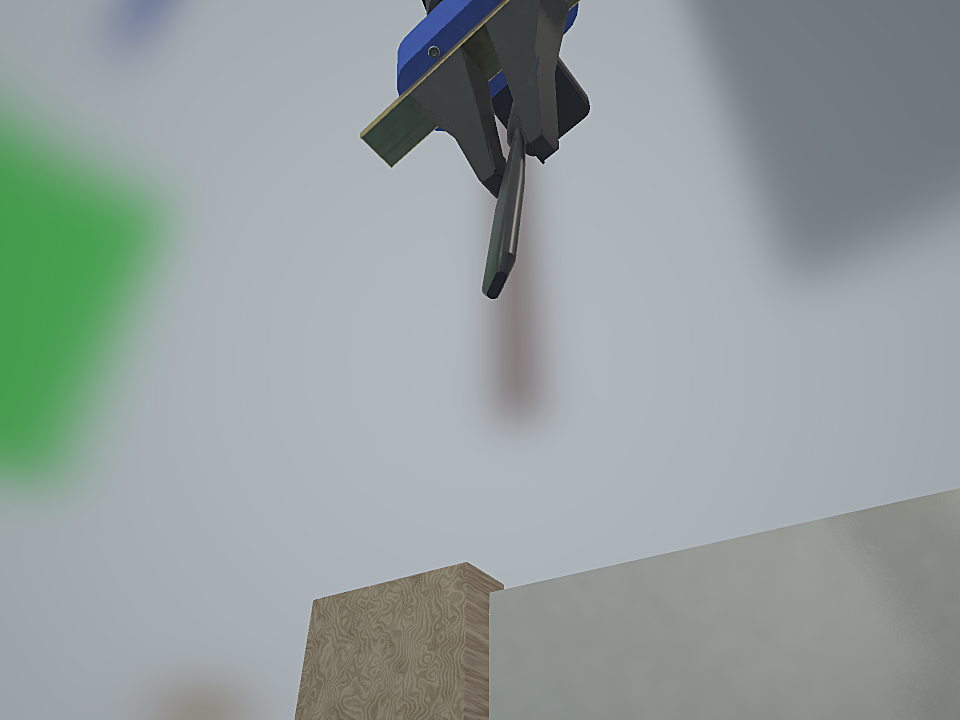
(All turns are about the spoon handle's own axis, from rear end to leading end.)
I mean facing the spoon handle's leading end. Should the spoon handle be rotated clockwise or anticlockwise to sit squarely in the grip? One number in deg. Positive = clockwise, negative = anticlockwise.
31
